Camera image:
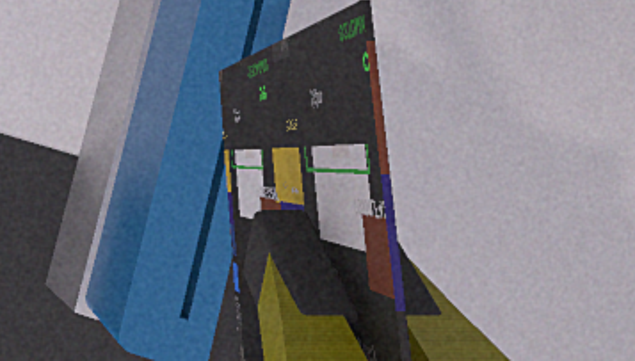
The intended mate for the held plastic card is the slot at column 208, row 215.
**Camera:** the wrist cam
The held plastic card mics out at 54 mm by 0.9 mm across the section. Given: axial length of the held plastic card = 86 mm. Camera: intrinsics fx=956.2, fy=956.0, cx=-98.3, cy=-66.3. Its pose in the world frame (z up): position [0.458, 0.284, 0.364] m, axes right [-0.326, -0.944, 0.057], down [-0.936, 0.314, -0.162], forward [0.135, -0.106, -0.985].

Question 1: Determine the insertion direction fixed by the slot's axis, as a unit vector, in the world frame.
[-0.05, -0.07, -1.00]

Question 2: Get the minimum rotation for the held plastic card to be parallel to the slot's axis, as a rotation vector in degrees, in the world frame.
[6, -5, 0]

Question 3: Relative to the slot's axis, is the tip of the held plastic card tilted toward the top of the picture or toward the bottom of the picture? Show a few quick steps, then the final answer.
Tip at (231, 217)
50 mm back along its center line: (302, 238)
If it were straight, that would be at (348, 256)
The difference has a component of 16.9 px toward the top of the picture
At about 7.75 px/mm, that's 16.9 / 7.75 = 2.2 mm
Its tail end leans asin(2.2 / 50) = 3° that way, so its tip points toward the bottom of the picture
=> Down

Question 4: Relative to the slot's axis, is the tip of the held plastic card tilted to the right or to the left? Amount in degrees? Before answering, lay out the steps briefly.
Tip at (231, 217)
50 mm back along its center line: (302, 238)
If it were straight, that would be at (348, 256)
The difference has a component of 43.9 px to the left
At about 7.48 px/mm, that's 43.9 / 7.48 = 5.9 mm
Its tail end leans asin(5.9 / 50) = 7° that way, so its tip points to the right
=> Right, 7°

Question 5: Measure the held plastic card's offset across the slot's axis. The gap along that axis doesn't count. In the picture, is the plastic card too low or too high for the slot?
It's too high in the picture.

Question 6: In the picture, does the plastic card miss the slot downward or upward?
It misses upward in the picture.

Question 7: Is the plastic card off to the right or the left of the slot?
It's off to the left.

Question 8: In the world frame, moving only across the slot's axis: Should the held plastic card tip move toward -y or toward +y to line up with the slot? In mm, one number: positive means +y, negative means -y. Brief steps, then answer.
Move to the right ≈ 19.8 mm, along [-0.33, -0.94, 0.08]
Move toward the bottom of the picture ≈ 8.0 mm, along [-0.94, 0.33, 0.02]
y: 19.8 × -0.94 + 8.0 × 0.33 = -16.0 mm
=> -16.0

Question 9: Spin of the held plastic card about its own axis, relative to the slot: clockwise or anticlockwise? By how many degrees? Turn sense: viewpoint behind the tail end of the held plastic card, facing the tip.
Anticlockwise, 17°

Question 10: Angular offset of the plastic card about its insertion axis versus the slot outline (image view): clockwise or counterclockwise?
counterclockwise

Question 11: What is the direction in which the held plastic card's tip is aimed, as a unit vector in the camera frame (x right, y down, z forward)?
[0.14, 0.23, 0.96]

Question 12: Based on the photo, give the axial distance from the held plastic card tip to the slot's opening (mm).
85.0 mm

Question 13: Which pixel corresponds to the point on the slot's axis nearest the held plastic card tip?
(343, 263)

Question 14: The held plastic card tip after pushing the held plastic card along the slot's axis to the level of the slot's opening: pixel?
(134, 184)

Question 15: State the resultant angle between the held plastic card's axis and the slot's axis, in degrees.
7°
